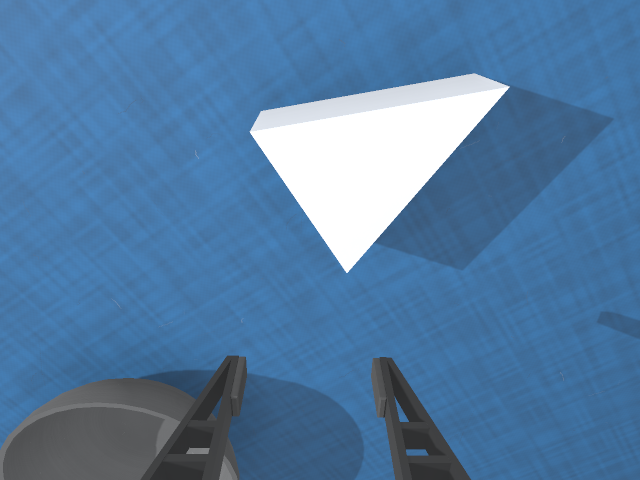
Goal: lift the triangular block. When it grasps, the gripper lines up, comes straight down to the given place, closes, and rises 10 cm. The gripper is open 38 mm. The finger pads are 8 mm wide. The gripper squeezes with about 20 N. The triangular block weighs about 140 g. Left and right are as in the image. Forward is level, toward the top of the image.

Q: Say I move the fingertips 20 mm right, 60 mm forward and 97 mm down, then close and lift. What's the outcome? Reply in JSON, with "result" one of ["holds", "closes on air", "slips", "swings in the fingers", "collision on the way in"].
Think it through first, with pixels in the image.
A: Open fingertips: (312, 103) and (399, 105)
Their height above the table: 20 mm
Way in: a finger hits the triangular block at (414, 107).
Answer: {"result": "collision on the way in"}
